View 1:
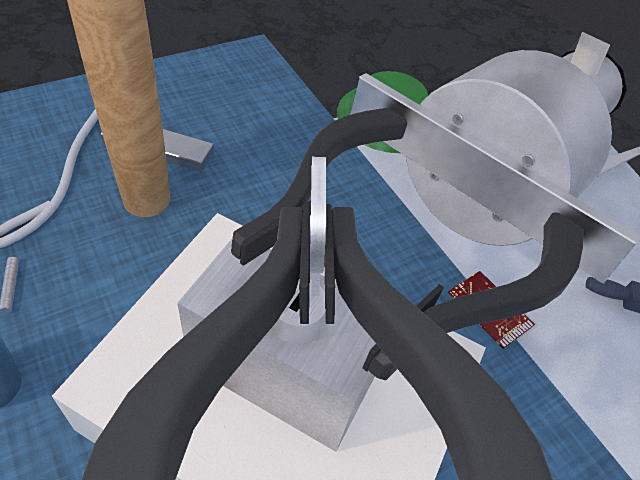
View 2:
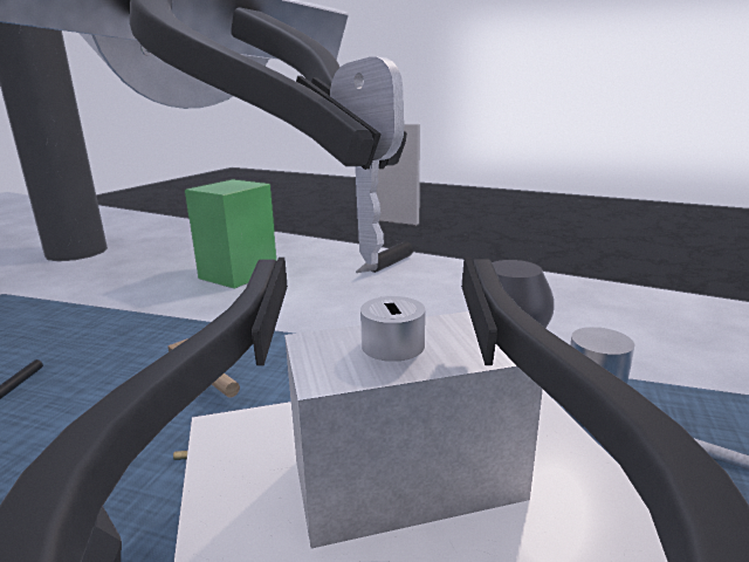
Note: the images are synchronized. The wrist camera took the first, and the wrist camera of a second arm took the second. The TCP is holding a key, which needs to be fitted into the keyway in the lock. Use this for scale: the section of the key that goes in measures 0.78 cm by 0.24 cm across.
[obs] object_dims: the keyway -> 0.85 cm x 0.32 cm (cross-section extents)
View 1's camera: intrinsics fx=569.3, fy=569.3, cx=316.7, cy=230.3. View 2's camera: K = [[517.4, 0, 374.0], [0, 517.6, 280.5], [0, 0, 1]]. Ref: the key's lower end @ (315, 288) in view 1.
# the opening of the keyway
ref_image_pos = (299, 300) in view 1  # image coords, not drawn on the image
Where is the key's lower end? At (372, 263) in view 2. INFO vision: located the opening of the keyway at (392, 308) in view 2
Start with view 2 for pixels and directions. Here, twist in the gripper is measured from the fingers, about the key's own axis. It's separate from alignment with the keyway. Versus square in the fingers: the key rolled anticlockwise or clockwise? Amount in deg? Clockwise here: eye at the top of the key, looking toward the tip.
clockwise, 1°

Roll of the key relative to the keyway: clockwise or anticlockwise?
anticlockwise

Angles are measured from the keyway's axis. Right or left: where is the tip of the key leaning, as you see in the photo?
right

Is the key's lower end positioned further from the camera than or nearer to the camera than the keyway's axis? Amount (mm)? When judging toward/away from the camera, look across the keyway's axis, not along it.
0 mm

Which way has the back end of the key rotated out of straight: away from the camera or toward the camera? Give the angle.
Away from the camera, 8°

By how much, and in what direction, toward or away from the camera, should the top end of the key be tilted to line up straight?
8° toward the camera
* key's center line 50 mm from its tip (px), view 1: (318, 194)
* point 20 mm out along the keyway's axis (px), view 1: (303, 266)
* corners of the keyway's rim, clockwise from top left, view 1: (301, 289), (309, 293), (296, 312), (288, 308)
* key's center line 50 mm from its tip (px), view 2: (363, 75)
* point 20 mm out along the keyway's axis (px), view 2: (392, 242)
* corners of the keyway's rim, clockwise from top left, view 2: (383, 303), (393, 302), (402, 313), (391, 315)
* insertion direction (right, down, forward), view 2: [0.02, 0.93, 0.36]
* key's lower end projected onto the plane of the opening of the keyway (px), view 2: (373, 308)
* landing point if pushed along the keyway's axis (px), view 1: (311, 311)

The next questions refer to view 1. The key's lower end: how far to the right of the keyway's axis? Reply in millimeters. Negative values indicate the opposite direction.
5

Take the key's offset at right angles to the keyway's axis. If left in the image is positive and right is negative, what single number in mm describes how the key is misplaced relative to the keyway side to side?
-5 mm
